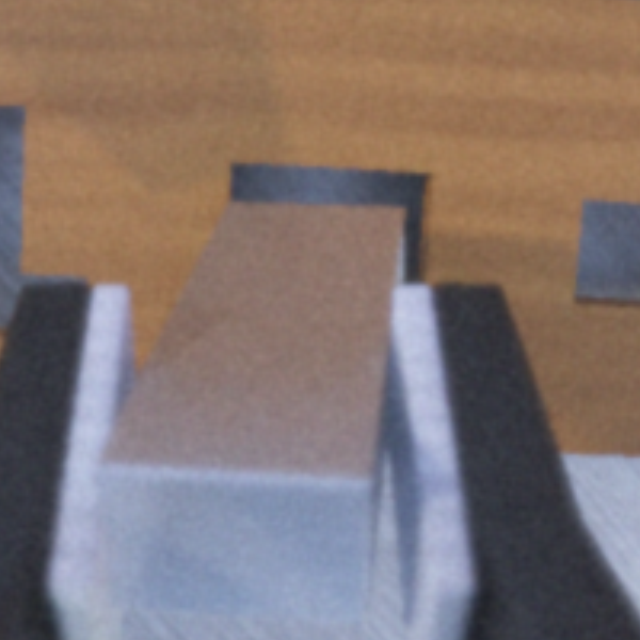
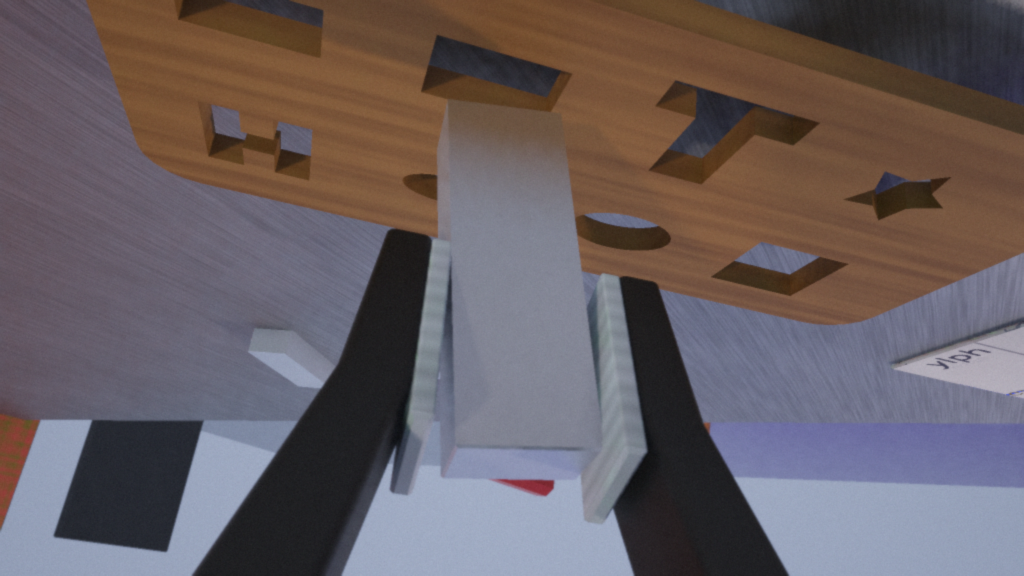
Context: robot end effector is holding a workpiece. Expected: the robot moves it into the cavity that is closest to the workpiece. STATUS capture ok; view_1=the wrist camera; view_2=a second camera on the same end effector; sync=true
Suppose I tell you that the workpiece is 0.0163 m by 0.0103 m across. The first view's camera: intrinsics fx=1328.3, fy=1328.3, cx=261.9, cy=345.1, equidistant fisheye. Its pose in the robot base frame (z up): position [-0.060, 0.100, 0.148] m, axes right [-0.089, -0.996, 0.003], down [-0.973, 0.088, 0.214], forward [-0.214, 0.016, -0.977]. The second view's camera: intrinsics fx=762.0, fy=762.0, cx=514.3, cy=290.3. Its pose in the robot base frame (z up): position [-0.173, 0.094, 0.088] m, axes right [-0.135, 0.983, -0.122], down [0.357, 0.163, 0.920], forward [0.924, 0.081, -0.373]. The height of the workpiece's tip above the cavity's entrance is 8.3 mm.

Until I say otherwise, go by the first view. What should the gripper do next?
Swing the workpiece's back end 8° right and 12° toward the top of the picture, pivoting on its leading end. Roll it 3° clockwise, as seen from its back end. Shift the workpiece 1.6 mm right. Then push it straight in.
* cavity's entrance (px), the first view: (328, 237)
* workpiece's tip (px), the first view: (315, 255)
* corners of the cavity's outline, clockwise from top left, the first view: (230, 162), (433, 173), (423, 312), (224, 302)
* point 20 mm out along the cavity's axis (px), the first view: (340, 269)
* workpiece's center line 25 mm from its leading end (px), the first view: (283, 369)
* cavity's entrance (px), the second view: (493, 83)
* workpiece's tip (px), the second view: (497, 130)
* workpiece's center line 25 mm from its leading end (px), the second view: (507, 273)
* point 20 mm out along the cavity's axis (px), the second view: (475, 199)
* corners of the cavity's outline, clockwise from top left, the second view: (436, 34), (572, 73), (543, 125), (420, 92)
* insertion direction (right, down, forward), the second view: [0.12, -0.92, 0.37]
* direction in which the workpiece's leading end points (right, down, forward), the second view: [-0.06, -0.85, 0.53]
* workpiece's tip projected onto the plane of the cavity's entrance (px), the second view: (504, 83)
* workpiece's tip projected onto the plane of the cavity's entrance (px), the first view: (312, 243)
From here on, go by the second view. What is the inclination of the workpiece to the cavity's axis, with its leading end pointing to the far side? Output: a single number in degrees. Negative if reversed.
11
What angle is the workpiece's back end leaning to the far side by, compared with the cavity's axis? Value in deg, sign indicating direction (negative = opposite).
-11
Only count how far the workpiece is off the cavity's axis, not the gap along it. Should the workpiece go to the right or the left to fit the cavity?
It should go to the left.
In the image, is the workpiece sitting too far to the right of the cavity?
Yes
